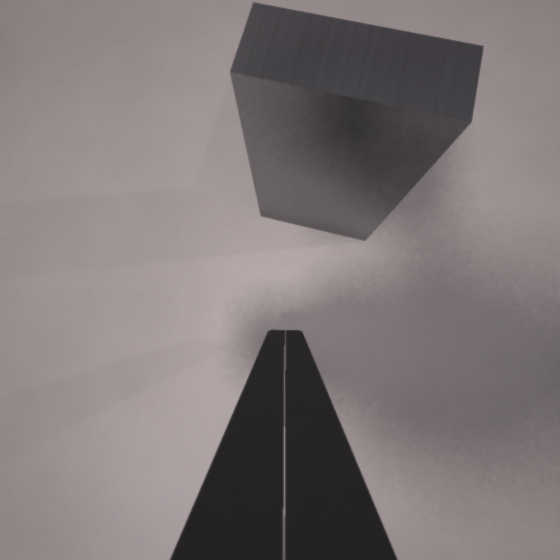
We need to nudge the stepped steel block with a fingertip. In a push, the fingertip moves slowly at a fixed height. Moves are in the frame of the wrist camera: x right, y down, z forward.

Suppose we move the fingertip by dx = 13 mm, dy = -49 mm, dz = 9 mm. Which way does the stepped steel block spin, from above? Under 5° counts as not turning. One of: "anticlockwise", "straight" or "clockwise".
straight

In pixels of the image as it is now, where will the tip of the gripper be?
(318, 201)

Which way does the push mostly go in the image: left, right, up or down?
up

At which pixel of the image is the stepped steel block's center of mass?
(333, 145)

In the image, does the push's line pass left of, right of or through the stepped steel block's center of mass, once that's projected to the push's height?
Through it
